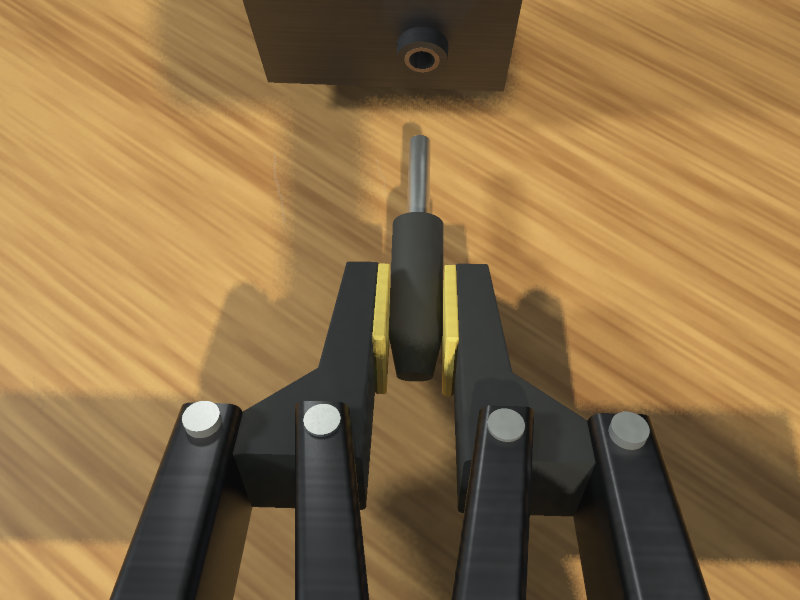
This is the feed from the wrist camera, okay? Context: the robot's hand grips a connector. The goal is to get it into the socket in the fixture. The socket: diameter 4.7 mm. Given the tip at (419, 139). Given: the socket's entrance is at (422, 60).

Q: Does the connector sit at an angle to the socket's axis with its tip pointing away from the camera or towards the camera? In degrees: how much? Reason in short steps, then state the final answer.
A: Tip at (419, 139)
30 mm back along its center line: (416, 287)
If it were straight, that would be at (411, 288)
The difference has a component of 1.6 px towards the camera
At about 2.18 px/mm, that's 1.6 / 2.18 = 0.7 mm
Its back end leans asin(0.7 / 30) = 1° that way, so its tip points away from the camera
Final answer: Away, 1°
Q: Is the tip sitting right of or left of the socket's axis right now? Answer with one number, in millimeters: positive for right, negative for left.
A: 0.4
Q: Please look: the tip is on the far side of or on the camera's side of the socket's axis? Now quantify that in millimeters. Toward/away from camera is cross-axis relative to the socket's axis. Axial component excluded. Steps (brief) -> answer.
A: Tip at (419, 139), socket at (422, 60)
Gap along the axis ≈ 11.3 mm
Pushed straight in, it lands at (422, 89)
Its miss has a component of 28.8 px away from the camera
Scale that way ≈ 3.62 px/mm
Offset = 28.8 / 3.62 = 8.0 mm
Final answer: Far side, 8.0 mm
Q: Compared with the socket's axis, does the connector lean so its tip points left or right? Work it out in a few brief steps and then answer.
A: Tip at (419, 139)
30 mm back along its center line: (416, 287)
If it were straight, that would be at (411, 288)
The difference has a component of 5.2 px right
At about 5.9 px/mm, that's 5.2 / 5.9 = 0.9 mm
Its back end leans asin(0.9 / 30) = 2° that way, so its tip points left
Final answer: Left
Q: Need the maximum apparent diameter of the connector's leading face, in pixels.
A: 15 px
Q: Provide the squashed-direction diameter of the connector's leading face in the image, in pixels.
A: 9 px
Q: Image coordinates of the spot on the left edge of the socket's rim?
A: (409, 59)
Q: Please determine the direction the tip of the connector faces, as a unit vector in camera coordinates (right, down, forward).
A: [0.03, -0.93, 0.37]
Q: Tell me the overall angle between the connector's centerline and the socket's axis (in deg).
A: 2°
